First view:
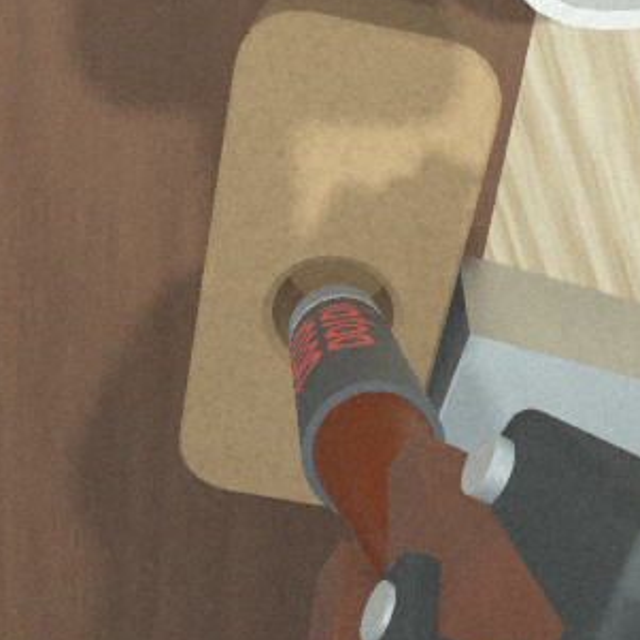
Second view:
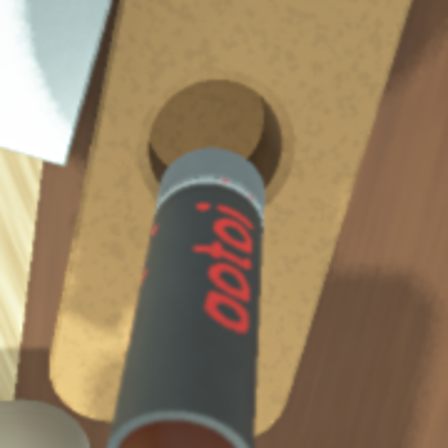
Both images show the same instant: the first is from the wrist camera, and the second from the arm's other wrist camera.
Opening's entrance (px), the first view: [332, 320]
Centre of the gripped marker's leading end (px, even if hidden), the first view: [336, 331]
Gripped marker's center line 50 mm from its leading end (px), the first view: [363, 417]
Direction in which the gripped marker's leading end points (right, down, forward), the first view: [-0.13, -0.13, 0.98]
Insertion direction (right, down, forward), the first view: [0.00, -0.40, 0.92]
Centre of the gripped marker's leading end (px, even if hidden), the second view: [212, 192]
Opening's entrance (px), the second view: [216, 150]
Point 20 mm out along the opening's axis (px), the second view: [226, 177]
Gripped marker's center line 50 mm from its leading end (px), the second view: [188, 390]
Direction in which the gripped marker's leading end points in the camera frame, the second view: [0.13, -0.64, 0.76]
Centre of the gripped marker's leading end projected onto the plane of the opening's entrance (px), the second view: [206, 174]
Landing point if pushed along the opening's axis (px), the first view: [339, 300]

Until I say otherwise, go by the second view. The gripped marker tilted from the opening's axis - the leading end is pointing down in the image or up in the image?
Up

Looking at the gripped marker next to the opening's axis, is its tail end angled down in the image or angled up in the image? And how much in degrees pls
Down, 16 deg

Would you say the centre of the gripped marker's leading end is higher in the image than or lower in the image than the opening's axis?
Lower

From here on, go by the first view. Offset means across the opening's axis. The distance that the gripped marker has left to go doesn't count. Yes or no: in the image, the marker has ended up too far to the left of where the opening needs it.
No

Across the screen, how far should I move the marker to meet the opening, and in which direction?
1.0 mm to the left
